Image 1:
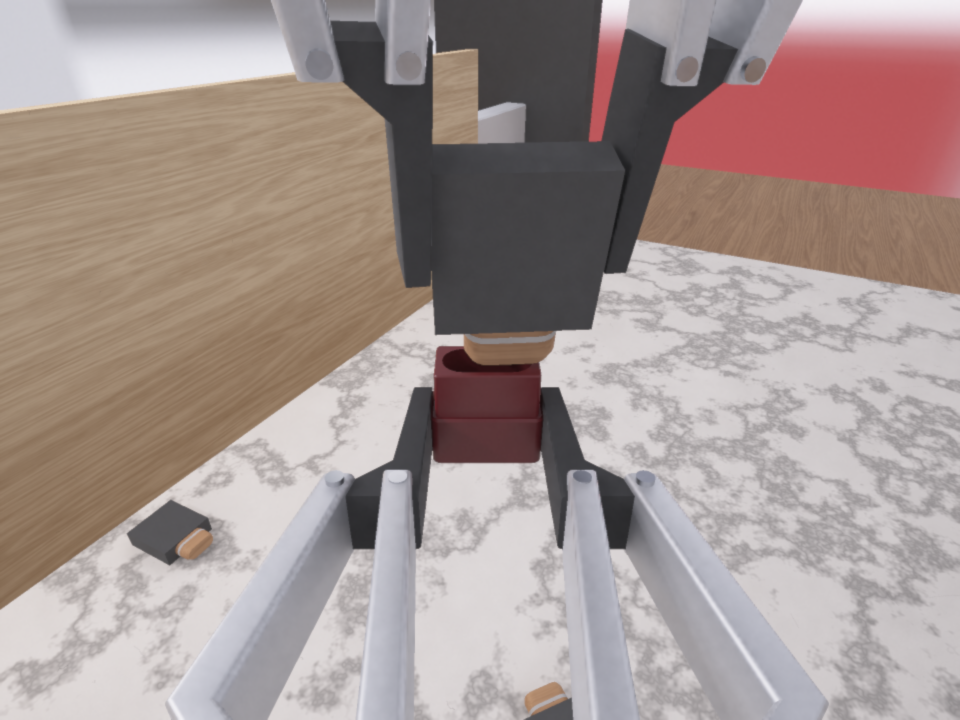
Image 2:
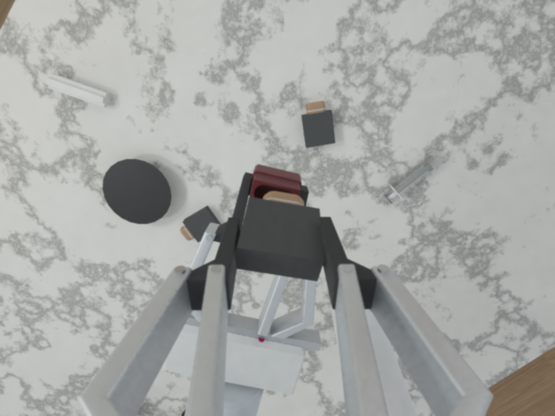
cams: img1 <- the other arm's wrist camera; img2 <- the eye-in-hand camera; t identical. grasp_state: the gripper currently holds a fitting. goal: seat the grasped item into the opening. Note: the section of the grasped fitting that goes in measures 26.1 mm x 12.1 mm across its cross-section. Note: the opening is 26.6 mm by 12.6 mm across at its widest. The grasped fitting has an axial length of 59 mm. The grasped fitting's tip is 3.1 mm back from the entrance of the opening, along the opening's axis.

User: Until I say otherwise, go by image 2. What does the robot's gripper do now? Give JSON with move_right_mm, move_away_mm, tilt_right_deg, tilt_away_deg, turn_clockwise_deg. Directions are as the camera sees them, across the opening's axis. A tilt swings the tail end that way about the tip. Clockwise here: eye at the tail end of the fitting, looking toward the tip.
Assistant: {"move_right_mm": -6.0, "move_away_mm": -0.9, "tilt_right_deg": 2, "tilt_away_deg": -12, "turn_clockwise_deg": 4}
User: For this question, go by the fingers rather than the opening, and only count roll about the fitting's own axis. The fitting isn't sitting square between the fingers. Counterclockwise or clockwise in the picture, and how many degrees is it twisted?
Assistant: Clockwise, 9°
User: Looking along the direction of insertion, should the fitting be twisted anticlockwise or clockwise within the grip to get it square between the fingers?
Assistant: anticlockwise
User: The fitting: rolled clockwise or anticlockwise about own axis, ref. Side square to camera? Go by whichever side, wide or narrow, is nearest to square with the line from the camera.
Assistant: clockwise
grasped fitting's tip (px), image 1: x=508, y=351
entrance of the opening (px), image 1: x=487, y=360
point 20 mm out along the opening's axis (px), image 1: x=488, y=299
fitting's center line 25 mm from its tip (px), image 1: x=513, y=282
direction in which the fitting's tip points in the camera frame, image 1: [-0.01, 0.70, 0.72]
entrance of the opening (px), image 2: x=274, y=196
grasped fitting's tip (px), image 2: x=283, y=200
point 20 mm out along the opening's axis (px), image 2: x=273, y=208
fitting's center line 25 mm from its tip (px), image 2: x=281, y=223
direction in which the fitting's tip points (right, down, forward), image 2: [0.06, -0.57, 0.82]
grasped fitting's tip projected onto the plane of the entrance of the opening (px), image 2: x=283, y=198
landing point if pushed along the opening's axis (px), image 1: x=508, y=359
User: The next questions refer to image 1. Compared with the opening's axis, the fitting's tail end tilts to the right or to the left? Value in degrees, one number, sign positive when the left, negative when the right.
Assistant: -1
